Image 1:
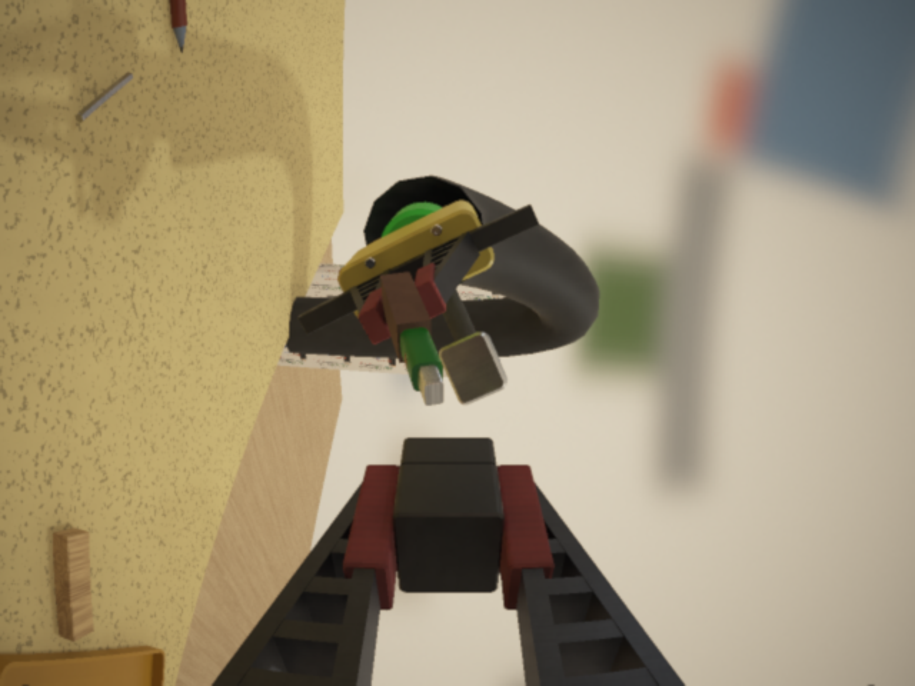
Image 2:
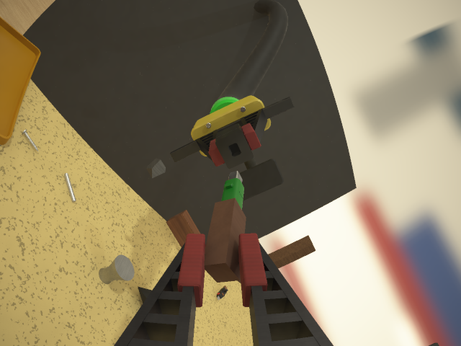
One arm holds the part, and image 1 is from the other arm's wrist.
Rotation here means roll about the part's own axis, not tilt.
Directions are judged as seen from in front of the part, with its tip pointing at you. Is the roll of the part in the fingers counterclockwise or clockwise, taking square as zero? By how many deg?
clockwise, 25°
